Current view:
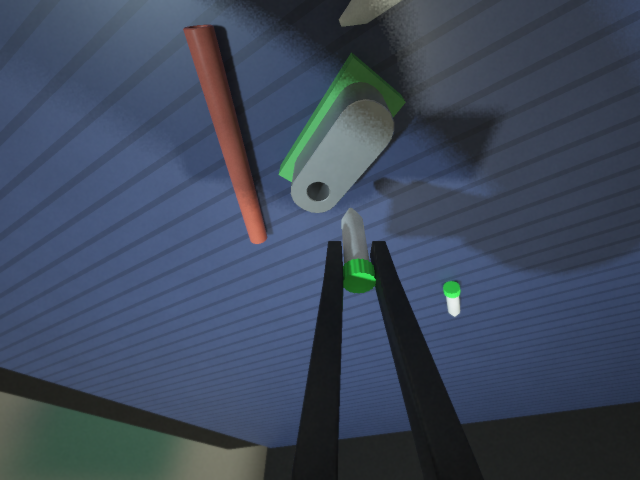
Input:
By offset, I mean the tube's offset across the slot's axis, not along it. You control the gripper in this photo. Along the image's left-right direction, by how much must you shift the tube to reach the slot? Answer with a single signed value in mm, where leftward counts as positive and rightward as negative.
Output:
+17.2 mm

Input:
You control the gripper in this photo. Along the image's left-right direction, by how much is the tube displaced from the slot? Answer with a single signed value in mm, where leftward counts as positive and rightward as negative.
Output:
-17.2 mm

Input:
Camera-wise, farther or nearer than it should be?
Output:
Farther

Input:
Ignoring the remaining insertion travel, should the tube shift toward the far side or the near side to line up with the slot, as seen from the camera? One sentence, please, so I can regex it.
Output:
It should shift toward the near side.

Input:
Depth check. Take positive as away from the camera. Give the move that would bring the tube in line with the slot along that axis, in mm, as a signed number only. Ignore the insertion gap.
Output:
-12.2
